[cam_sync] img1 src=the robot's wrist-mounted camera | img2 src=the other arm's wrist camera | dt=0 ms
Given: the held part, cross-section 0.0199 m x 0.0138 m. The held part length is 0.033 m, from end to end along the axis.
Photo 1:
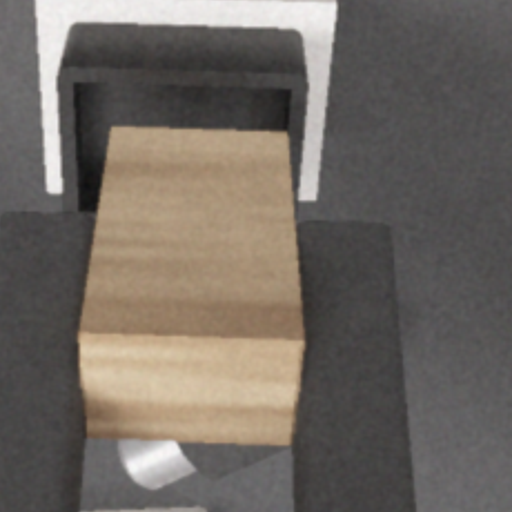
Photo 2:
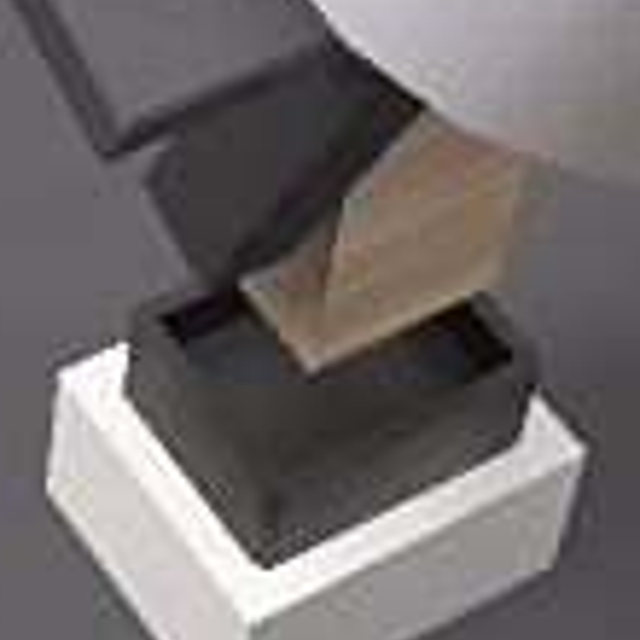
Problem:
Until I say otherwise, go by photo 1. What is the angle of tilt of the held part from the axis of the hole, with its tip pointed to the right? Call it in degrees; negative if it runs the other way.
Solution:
0

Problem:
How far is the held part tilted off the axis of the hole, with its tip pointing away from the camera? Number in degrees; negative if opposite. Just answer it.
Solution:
0

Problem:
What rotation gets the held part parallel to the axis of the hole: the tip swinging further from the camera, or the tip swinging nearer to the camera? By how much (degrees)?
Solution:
0°

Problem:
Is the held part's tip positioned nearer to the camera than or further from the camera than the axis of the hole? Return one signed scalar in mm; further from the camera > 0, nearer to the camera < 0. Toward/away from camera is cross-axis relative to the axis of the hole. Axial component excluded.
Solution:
-1.3
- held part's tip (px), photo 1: (197, 176)
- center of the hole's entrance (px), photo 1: (180, 152)
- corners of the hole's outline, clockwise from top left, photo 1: (72, 81), (291, 88), (281, 218), (78, 212)
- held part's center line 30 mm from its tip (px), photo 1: (190, 372)
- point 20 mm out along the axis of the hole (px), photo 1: (174, 264)
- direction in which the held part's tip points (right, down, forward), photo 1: [0.02, -0.53, 0.85]
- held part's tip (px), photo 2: (357, 275)
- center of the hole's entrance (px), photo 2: (336, 338)
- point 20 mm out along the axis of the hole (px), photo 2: (366, 192)
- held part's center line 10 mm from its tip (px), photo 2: (372, 202)
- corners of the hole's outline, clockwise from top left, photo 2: (155, 318), (388, 210), (518, 359), (280, 476)
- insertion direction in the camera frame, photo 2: [-0.05, 0.69, 0.72]
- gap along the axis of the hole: 6.2 mm
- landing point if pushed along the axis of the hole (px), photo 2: (348, 319)
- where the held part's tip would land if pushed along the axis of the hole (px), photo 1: (198, 145)
